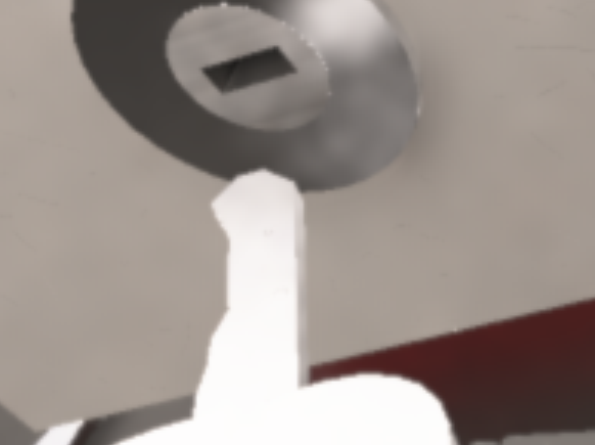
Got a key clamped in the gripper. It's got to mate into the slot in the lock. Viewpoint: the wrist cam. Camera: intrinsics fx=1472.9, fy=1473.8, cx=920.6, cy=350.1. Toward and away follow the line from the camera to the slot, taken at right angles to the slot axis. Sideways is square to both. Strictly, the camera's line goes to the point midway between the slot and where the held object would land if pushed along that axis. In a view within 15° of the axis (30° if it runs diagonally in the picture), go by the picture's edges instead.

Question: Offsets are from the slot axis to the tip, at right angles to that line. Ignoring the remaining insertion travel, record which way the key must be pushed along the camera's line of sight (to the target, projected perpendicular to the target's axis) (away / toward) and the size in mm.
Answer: Toward, 2.8 mm
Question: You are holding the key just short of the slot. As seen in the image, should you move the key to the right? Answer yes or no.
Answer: No
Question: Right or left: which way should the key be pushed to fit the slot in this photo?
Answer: It should be pushed to the left.
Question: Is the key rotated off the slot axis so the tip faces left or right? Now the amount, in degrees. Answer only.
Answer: 11 deg left
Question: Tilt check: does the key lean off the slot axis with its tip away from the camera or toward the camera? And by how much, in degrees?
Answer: 16 deg away
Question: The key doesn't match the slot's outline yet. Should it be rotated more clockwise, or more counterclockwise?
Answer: It should be rotated more counterclockwise.
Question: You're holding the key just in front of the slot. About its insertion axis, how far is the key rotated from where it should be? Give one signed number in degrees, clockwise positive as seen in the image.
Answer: +13°
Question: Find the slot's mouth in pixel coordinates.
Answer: (249, 70)
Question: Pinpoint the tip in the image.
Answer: (255, 183)
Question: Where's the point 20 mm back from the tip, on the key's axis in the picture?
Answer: (253, 335)
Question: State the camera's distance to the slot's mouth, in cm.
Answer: 13.8 cm
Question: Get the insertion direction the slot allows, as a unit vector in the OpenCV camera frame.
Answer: [0.00, -0.74, 0.67]
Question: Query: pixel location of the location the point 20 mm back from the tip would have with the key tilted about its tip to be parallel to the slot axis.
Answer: (174, 366)
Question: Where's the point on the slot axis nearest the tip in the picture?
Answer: (215, 139)
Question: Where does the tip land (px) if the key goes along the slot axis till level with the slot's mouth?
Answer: (287, 113)
